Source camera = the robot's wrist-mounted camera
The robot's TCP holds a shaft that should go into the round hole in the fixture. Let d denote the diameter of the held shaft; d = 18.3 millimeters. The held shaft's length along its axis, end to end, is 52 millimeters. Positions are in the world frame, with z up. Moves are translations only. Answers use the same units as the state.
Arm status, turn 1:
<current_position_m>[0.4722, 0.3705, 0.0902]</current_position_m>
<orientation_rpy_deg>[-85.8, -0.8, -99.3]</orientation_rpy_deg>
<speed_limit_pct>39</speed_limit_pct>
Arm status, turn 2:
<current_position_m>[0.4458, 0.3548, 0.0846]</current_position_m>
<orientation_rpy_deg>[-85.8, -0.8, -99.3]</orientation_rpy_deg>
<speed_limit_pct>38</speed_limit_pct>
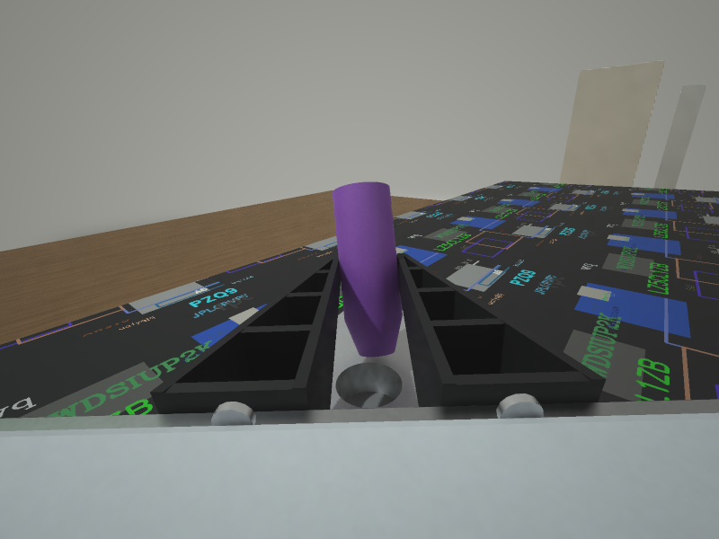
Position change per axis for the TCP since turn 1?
[-0.0264, -0.0157, -0.0056]
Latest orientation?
[-85.8, -0.8, -99.3]
